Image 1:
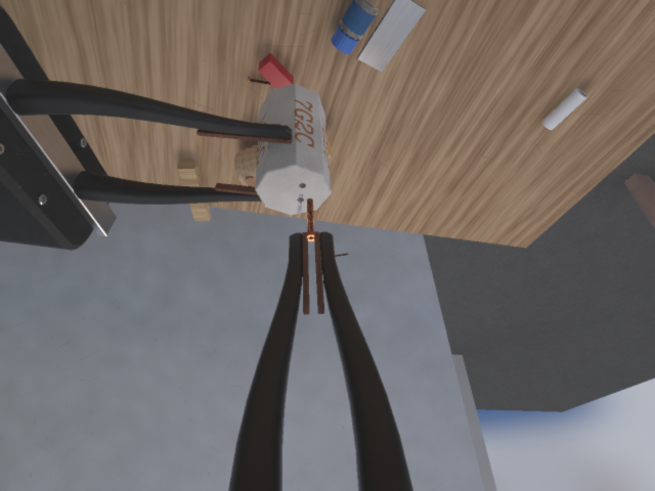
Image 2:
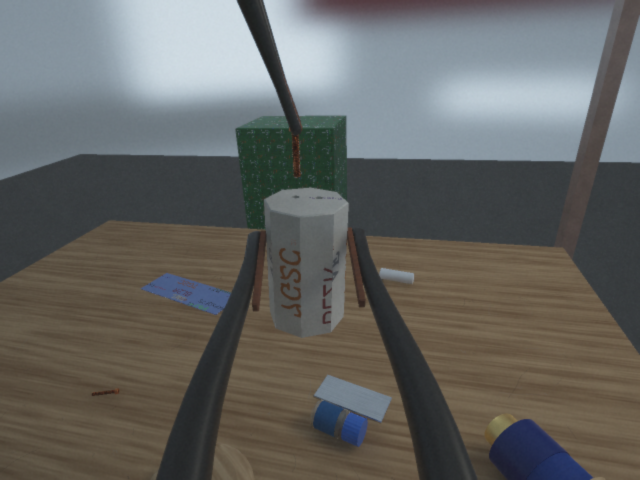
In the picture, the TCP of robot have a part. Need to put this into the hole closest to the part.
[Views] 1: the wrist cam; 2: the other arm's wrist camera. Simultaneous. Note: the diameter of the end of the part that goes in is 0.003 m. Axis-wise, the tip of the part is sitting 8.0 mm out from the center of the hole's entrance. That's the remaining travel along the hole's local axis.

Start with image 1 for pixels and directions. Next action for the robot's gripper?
Move the part 3.1 mm left and 0.7 mm toward the camera. Then guide it straight in.

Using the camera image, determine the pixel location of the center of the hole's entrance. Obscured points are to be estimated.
(302, 185)

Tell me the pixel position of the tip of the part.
(309, 200)

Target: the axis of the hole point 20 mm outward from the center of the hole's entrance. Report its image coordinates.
(303, 221)

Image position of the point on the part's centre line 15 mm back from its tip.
(310, 226)

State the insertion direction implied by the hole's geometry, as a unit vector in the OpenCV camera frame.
[-0.04, -0.83, 0.55]

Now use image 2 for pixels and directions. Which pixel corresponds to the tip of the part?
(297, 176)

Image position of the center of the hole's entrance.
(295, 196)

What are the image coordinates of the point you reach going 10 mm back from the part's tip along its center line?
(296, 152)

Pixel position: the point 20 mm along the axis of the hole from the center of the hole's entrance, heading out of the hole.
(294, 149)

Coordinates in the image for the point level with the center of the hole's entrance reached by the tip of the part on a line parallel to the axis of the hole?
(297, 194)

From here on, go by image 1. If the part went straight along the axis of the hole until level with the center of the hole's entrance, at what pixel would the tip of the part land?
(309, 186)

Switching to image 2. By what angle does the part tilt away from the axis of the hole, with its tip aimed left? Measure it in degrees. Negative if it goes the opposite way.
-1.9
